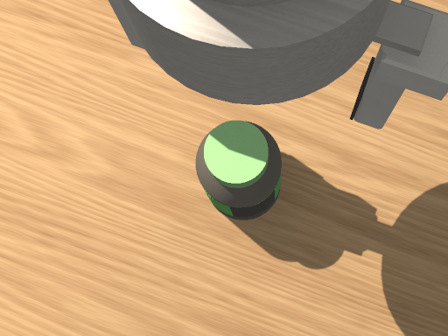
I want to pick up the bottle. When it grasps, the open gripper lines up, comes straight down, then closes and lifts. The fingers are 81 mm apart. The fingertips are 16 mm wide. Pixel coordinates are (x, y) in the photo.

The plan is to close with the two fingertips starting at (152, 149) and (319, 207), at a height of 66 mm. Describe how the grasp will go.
It's held firmly, and lifts cleanly.
